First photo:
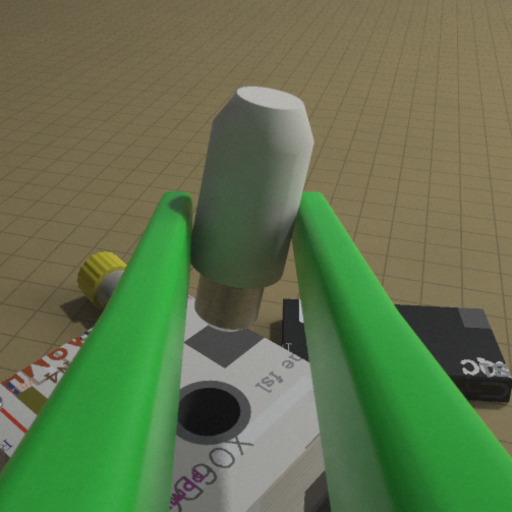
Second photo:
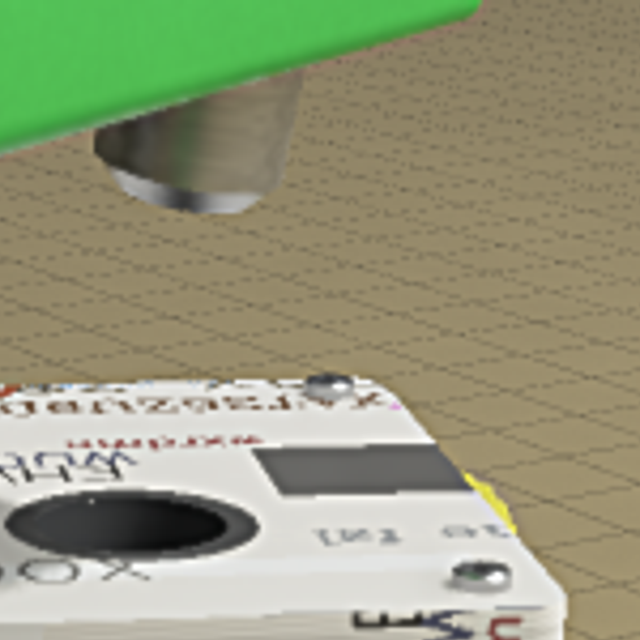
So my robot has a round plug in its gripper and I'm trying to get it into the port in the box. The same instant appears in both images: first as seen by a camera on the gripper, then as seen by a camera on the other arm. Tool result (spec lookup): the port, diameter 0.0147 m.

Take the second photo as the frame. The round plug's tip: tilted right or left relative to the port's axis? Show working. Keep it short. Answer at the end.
Tip at (181, 192)
10 mm back along its center line: (209, 55)
If it were straight, that would be at (186, 50)
The difference has a component of 23.1 px right
At about 14.04 px/mm, that's 23.1 / 14.04 = 1.6 mm
Its top leans asin(1.6 / 10) = 9° that way, so its tip points left
Answer: left
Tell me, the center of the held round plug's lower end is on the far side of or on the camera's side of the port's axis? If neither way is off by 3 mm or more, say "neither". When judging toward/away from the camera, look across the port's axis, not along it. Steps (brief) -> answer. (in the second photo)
The second photo: tip at (181, 192), port at (131, 524)
The first photo: tip at (224, 317), port at (208, 411)
Let g be the gap along the axis, d the offset away from the second photo's camera, and s the offset to the right in the second photo
s ≈ 3.1 mm
In the second photo it looks 24.0 mm out along the axis: 0.96 g + 0.28 d = 24.0
In the first photo it looks 3.6 mm across the axis (right is positive): -0.61 d + 0.79 s = 3.6
Solving: g = 25.6 mm, d = -1.9 mm
Answer: neither
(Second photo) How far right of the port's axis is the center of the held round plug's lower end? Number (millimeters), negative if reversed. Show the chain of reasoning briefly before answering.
Tip at (181, 192), port at (131, 524)
Gap along the axis ≈ 25.6 mm
Pushed straight in, it lands at (171, 532)
Its miss has a component of 40.2 px right
Scale that way ≈ 13.13 px/mm
Offset = 40.2 / 13.13 = 3.1 mm
Answer: 3.1
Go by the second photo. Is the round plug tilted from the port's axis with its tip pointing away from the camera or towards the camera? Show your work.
If it were straight, the round plug would be seen about 79° from end-on
It's seen about 75° from end-on
Its top leans 79 - 75 = 4° towards the camera, so its tip points away from the camera
Answer: away
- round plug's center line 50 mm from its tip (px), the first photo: (269, 100)
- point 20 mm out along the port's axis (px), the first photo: (207, 339)
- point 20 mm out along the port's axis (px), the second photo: (138, 262)
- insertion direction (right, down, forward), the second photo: [0.00, 0.91, 0.42]
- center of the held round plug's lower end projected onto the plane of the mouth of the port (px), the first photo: (224, 409)
